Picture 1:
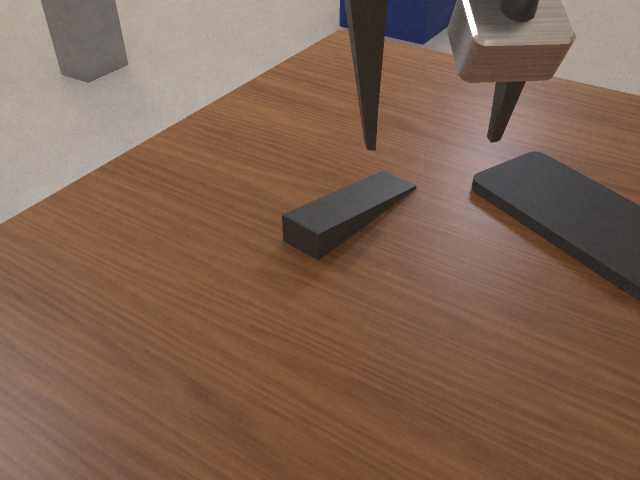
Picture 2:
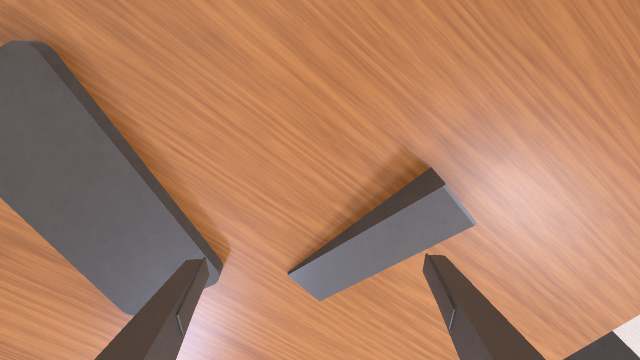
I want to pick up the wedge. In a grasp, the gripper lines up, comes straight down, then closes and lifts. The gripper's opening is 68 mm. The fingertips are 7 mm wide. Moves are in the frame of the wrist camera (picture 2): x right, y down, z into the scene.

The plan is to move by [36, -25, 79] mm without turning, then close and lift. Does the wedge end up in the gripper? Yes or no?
No
